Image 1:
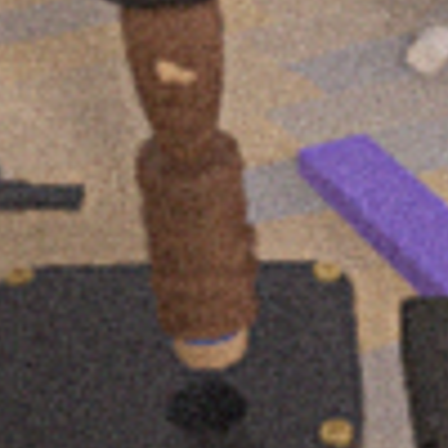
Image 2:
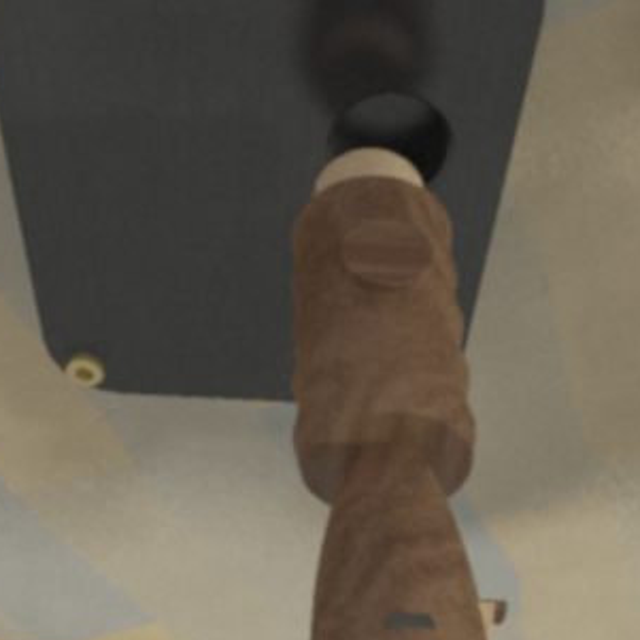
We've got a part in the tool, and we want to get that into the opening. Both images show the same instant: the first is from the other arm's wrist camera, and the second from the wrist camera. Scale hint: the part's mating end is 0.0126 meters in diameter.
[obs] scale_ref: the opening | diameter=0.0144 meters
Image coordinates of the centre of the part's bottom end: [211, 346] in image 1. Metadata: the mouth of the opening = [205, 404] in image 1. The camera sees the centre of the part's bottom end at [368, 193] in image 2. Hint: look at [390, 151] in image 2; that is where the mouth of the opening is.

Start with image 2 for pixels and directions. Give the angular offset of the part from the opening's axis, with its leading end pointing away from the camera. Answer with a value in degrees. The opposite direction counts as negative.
-3
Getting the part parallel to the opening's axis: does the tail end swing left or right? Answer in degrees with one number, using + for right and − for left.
-1
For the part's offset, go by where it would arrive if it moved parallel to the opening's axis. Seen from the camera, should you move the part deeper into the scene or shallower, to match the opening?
Deeper
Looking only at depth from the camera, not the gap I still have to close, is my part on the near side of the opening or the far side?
It's on the near side.
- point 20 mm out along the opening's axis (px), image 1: [199, 313]
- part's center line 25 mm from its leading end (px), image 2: [379, 353]
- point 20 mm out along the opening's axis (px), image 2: [396, 258]
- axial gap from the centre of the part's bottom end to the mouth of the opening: 11 mm
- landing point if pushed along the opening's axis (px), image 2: [366, 139]
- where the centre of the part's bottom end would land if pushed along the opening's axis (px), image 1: [214, 393]
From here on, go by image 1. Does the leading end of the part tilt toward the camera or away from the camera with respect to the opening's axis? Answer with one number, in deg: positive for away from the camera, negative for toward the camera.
1
